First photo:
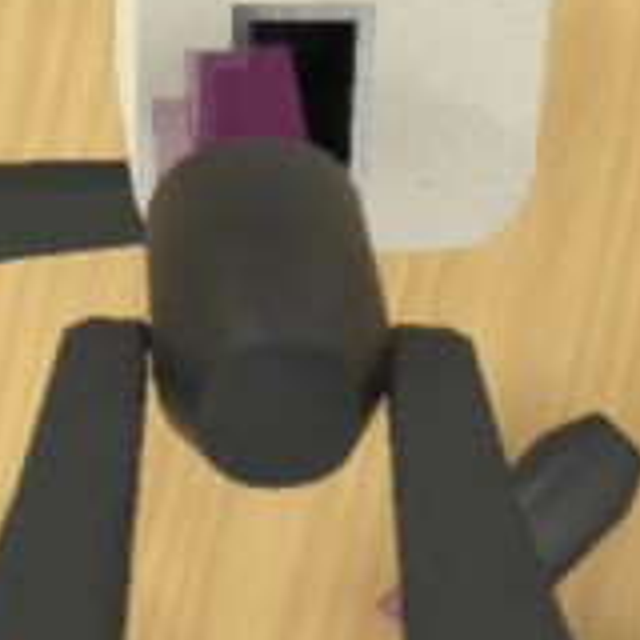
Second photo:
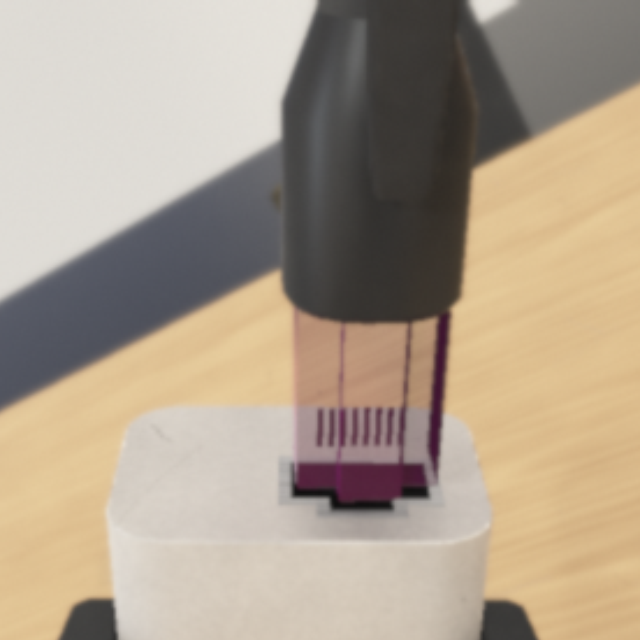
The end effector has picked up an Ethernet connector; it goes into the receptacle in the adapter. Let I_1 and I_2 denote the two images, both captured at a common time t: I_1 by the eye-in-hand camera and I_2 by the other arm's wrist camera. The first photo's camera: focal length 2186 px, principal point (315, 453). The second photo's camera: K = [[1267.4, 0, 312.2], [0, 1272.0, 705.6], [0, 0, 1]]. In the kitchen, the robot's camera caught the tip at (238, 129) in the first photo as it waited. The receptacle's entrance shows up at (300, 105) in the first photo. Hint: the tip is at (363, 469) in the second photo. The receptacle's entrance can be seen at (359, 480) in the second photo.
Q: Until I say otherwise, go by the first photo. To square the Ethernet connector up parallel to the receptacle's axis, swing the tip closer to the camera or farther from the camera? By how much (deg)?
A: Closer, 0.6°
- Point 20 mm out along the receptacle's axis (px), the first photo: (343, 249)
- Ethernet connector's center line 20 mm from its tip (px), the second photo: (373, 227)
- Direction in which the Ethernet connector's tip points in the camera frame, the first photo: [-0.09, -0.55, 0.83]
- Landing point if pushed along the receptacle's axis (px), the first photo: (233, 107)

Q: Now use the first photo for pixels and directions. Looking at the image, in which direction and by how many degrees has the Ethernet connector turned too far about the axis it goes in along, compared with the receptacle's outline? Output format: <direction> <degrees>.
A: counterclockwise 2.6

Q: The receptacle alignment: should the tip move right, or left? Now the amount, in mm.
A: Right, 4.4 mm

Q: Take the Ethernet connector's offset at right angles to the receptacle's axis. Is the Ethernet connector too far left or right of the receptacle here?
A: left

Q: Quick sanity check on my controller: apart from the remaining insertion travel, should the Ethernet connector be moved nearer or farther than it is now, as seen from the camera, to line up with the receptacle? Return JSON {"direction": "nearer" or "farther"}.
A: {"direction": "farther"}
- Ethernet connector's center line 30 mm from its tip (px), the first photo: (273, 371)
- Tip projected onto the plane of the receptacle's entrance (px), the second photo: (362, 504)

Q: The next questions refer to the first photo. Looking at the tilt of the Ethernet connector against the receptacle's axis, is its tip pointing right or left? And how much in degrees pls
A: Right, 2.1°

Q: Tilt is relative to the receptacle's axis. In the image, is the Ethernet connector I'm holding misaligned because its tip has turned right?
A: Yes
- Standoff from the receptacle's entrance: 3.3 mm
